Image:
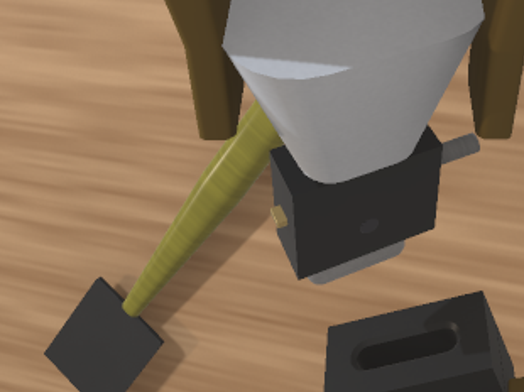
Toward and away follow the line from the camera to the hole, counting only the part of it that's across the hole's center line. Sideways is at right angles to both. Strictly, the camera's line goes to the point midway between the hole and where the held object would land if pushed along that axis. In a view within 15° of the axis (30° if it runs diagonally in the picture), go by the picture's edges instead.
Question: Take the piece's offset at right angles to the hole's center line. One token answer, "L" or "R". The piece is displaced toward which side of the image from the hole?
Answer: L
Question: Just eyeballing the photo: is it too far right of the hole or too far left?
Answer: It's too far left.
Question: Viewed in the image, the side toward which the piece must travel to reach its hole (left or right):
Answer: Right
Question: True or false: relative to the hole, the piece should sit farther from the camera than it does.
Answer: False
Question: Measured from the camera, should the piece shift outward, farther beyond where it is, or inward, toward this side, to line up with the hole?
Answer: Inward
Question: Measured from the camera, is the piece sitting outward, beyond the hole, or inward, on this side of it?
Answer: Outward
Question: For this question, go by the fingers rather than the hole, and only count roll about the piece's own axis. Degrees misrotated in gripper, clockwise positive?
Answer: -24°
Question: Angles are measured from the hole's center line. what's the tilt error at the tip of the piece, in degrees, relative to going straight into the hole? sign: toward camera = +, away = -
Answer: -14°
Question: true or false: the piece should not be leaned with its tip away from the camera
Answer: true
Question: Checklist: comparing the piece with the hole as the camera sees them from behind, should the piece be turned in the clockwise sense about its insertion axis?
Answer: Yes
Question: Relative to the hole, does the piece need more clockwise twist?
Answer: Yes.
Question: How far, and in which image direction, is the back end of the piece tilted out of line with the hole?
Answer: 16° to the right
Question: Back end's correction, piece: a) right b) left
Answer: b
